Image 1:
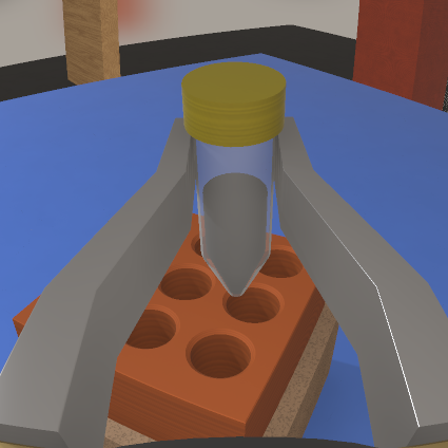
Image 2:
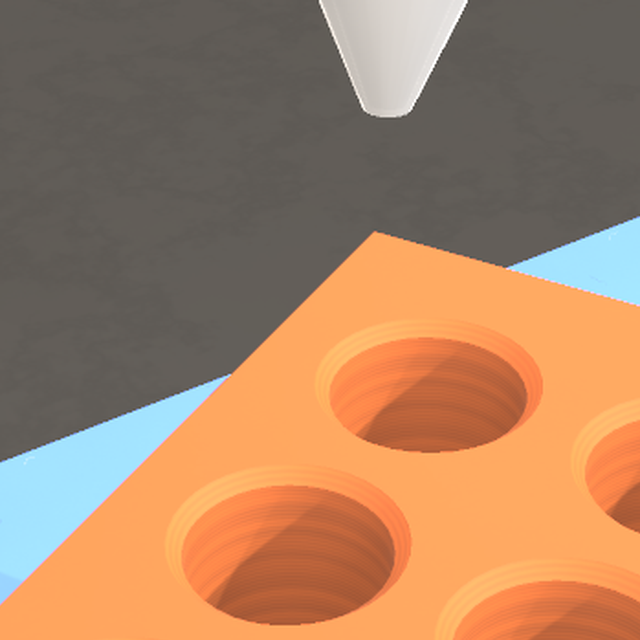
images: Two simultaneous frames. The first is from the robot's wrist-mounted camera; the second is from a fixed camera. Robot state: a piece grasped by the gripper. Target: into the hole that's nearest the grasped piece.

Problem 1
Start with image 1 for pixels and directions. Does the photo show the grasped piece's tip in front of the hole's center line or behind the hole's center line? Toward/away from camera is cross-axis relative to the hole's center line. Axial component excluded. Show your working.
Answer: Image 1: tip at (236, 290), hole at (220, 352)
Image 2: tip at (387, 108), hole at (427, 382)
Let g be the gap along the axis, d the offset away from image 1's camera, and s the offset to the right in image 1
s ≈ 6.0 mm
In image 1 it looks 23.3 mm out along the axis: 0.68 g + 0.74 d - 0.01 s = 23.3
In image 2 it looks 34.3 mm out along the axis: 0.8 g - 0.6 d + 0.03 s = 34.3
Solving: g = 39.3 mm, d = -4.5 mm
Final answer: In front

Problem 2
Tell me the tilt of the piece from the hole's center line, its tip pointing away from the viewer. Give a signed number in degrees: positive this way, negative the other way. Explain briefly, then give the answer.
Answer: Tip at (236, 290)
50 mm back along its center line: (234, 182)
If it were straight, that would be at (239, 172)
The difference has a component of 9.2 px toward the viewer
At about 1.43 px/mm, that's 9.2 / 1.43 = 6.4 mm
Its tail end leans asin(6.4 / 50) = 7° that way, so its tip points away from the viewer
Final answer: +7
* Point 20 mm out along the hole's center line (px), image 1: (220, 319)
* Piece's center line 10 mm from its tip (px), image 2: (390, 31)
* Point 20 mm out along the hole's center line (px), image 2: (430, 258)
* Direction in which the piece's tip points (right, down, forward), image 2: [0.03, 0.86, 0.52]
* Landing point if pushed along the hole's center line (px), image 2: (385, 361)
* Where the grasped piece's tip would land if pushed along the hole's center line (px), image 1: (234, 359)

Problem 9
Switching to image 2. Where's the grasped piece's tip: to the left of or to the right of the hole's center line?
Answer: Left

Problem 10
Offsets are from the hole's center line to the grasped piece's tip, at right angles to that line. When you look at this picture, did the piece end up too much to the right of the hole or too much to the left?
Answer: left

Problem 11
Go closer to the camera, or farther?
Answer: Closer.

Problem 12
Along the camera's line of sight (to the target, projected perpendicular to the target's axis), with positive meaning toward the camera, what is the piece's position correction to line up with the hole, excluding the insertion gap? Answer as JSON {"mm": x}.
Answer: {"mm": 4.7}
